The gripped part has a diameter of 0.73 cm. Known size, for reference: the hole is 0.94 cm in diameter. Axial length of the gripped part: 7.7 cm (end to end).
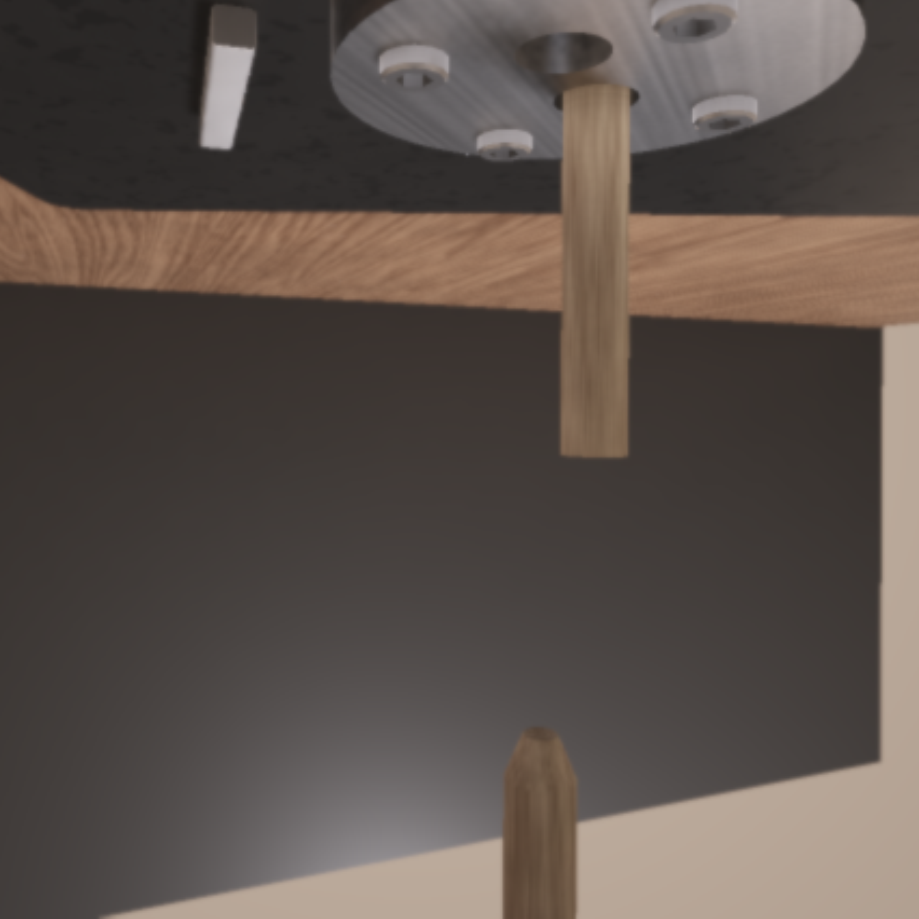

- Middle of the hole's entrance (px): [563, 54]
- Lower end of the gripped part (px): [540, 734]
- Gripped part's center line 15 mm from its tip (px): [539, 884]
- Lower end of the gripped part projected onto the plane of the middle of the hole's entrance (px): [544, 65]
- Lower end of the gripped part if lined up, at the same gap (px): [558, 745]
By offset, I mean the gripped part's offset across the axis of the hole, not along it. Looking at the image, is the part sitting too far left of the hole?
Yes
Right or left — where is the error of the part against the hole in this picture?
Left
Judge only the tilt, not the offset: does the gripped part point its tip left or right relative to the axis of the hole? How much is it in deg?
0.0°
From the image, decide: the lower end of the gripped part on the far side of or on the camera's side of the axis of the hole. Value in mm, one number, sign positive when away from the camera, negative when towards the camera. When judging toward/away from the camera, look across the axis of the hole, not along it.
+2.4
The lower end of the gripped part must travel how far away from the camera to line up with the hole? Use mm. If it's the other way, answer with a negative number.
-2.4
